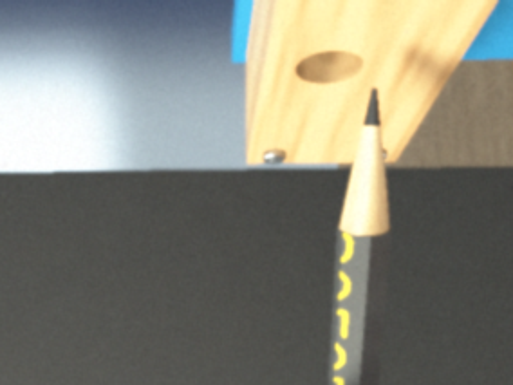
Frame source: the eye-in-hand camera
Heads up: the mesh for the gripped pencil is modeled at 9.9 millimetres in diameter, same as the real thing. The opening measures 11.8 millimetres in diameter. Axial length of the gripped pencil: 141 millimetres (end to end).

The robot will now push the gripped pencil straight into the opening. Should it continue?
Not yet. Tilt the gripped pencil's back end 5° right and 34° to the near side, pivoting on its leading end. Move the gripped pencil 7 mm left and 6 mm to the far side. Then push it straight in.
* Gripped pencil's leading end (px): (374, 87)
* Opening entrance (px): (329, 67)
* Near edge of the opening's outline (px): (328, 50)
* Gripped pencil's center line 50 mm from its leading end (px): (354, 361)
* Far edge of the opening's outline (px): (330, 83)
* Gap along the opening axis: 7 mm
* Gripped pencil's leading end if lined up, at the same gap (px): (330, 107)
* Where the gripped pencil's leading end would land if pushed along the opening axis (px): (373, 46)
